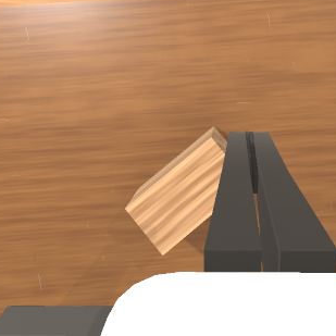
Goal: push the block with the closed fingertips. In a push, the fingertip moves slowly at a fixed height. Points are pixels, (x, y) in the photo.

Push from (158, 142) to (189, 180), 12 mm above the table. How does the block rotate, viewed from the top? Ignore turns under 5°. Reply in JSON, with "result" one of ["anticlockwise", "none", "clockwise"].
{"result": "none"}
